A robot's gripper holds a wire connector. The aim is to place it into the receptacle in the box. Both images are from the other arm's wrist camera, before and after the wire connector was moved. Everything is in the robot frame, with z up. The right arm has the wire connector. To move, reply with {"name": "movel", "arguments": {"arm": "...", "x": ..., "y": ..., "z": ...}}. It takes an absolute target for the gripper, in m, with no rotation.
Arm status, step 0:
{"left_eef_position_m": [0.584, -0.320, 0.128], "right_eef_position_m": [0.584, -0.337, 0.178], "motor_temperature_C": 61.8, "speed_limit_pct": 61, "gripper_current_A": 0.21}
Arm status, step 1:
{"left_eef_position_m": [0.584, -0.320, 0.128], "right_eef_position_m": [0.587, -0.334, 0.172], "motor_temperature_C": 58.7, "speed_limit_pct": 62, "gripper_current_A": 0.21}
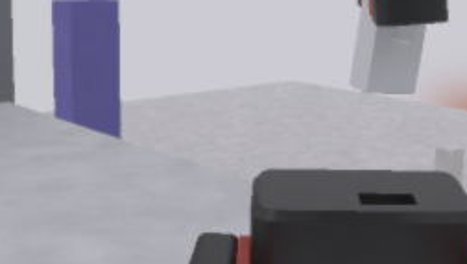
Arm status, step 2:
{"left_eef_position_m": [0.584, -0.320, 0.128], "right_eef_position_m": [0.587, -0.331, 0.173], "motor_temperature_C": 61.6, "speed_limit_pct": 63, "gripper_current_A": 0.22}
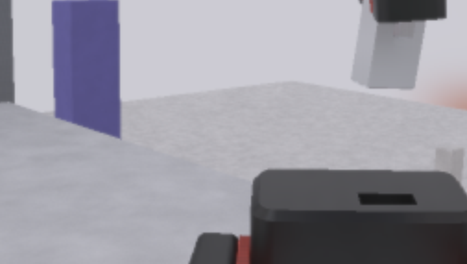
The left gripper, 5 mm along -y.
{"name": "movel", "arguments": {"arm": "left", "x": 0.584, "y": -0.325, "z": 0.128}}
